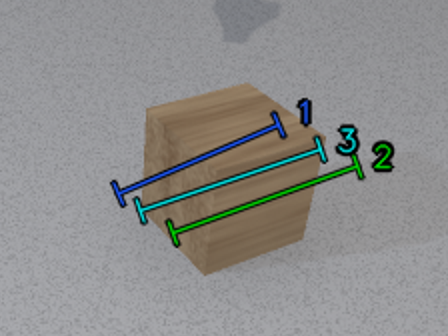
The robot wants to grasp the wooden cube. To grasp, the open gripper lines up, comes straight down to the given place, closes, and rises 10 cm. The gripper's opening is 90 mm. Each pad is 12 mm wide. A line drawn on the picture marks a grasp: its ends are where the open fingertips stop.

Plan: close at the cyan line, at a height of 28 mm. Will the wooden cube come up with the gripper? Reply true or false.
true
